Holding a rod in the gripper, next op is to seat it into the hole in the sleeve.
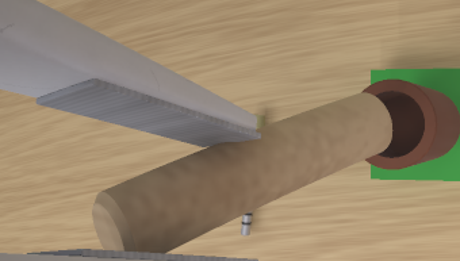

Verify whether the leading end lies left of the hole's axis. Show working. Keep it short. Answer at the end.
Leading end at (372, 121), hole at (391, 124)
Gap along the axis ≈ 12.0 mm
Pushed straight in, it lands at (385, 121)
Its miss has a component of 5.7 px left
Scale that way ≈ 4.01 px/mm
Offset = 5.7 / 4.01 = 1.4 mm
Answer: Yes
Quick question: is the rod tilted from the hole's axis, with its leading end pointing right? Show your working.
Leading end at (372, 121)
50 mm back along its center line: (184, 199)
If it were straight, that would be at (286, 121)
The difference has a component of 125.4 px left
At about 5.33 px/mm, that's 125.4 / 5.33 = 23.5 mm
Its back end leans asin(23.5 / 50) = 28° that way, so its leading end points right
Answer: Yes
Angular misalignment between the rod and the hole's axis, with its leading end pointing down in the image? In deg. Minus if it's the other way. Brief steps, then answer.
Leading end at (372, 121)
50 mm back along its center line: (184, 199)
If it were straight, that would be at (286, 121)
The difference has a component of 76.9 px down in the image
At about 6.05 px/mm, that's 76.9 / 6.05 = 12.7 mm
Its back end leans asin(12.7 / 50) = 15° that way, so its leading end points up in the image
Answer: -15
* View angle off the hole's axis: 14 degrees
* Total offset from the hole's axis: 1.6 mm
